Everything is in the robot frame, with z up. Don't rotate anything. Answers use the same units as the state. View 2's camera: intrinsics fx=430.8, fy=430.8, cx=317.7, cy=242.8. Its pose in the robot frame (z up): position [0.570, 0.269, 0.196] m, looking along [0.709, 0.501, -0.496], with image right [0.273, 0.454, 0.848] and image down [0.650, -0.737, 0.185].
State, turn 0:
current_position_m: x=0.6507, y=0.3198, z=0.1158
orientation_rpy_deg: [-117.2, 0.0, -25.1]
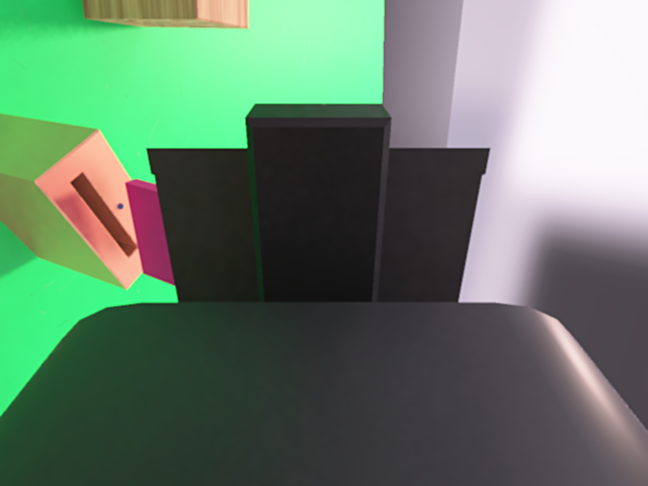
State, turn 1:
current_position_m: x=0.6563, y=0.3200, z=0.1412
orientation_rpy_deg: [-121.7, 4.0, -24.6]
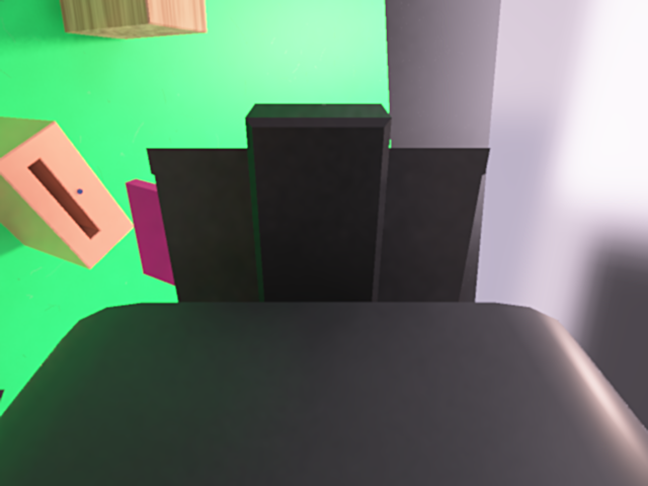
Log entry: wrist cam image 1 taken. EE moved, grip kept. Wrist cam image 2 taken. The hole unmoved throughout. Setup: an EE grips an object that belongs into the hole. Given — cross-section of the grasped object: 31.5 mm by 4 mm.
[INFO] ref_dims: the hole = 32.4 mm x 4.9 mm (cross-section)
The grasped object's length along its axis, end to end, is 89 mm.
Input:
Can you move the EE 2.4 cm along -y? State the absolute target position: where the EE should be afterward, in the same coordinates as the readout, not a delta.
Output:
x=0.6563, y=0.2960, z=0.1412
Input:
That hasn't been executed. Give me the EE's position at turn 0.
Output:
x=0.6507, y=0.3198, z=0.1158
